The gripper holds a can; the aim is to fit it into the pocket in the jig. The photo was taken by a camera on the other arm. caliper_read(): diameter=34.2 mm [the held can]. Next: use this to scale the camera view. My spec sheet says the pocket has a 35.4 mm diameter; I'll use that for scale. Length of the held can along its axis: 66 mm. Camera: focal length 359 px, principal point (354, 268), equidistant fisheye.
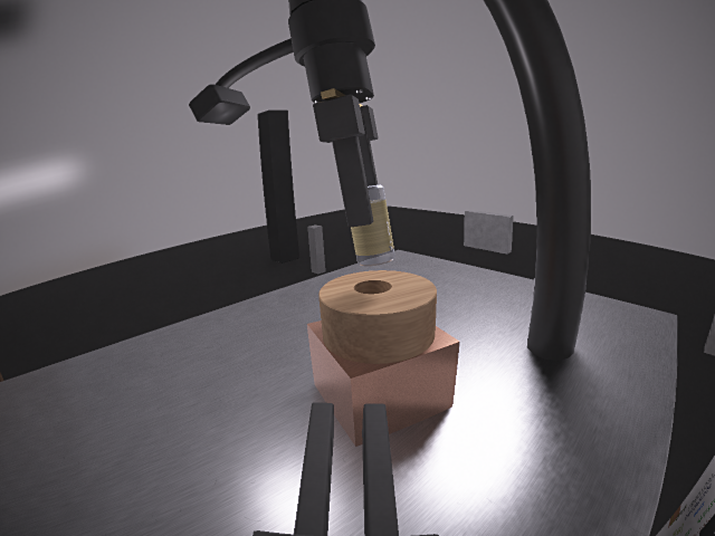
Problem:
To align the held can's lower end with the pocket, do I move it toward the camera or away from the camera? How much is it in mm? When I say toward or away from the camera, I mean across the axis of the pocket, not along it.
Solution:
Can't tell exactly from this view: somewhere between 4.0 mm toward and 8.0 mm away. I'd look again from closer, or from another side.
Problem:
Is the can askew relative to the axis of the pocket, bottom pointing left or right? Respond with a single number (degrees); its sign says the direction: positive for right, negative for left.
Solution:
8
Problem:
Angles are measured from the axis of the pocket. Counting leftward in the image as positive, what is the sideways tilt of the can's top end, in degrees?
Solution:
8°
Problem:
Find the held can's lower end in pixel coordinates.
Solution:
(376, 261)
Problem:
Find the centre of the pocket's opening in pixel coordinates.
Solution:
(372, 286)
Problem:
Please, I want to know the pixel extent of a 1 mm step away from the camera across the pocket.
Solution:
0.4
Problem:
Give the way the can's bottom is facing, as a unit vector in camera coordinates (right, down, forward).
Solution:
[0.18, 0.95, 0.25]
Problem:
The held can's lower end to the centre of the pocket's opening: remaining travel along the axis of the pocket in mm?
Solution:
25.1 mm
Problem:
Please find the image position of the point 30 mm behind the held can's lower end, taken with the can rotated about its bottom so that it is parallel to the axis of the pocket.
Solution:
(375, 228)
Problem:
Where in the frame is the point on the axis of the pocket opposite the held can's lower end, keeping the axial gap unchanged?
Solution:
(371, 260)
